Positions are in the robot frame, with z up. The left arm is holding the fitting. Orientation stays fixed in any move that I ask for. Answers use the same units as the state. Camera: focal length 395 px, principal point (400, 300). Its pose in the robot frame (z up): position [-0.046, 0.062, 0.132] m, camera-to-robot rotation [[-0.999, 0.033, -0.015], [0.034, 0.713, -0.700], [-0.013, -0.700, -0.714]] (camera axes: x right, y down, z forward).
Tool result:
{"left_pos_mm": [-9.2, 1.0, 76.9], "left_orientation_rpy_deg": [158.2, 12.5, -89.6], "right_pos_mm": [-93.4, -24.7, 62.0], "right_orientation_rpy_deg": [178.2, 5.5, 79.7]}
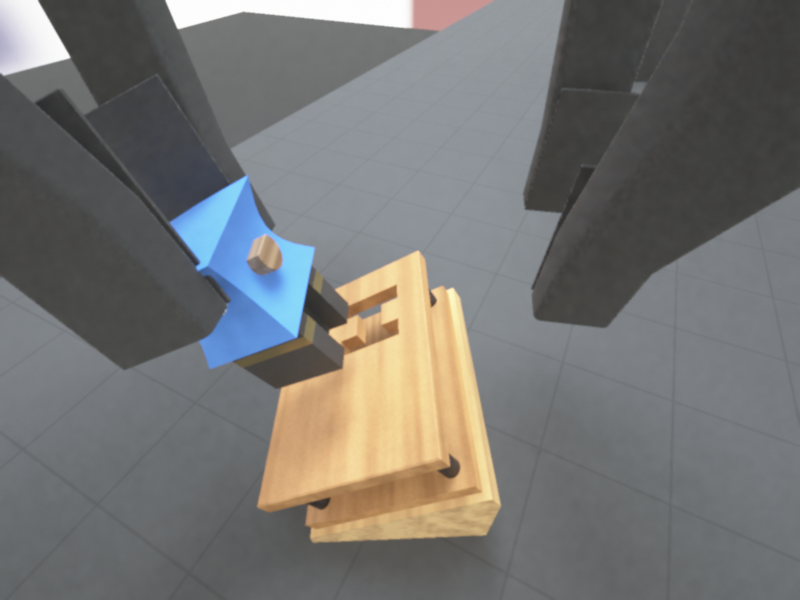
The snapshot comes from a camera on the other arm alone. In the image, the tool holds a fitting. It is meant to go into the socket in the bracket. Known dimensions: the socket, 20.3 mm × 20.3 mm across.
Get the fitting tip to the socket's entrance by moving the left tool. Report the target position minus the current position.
[-13.0, -16.2, -8.4]
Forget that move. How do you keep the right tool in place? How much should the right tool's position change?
[0.0, 0.0, 0.0]
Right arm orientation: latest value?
[178.2, 5.5, 79.7]
